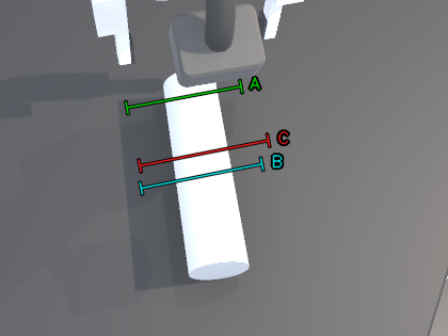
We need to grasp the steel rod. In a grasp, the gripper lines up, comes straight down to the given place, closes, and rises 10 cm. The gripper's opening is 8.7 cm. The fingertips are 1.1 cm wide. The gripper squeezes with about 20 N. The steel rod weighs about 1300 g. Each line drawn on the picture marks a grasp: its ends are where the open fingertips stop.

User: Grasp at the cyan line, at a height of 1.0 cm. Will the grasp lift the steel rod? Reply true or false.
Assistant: true
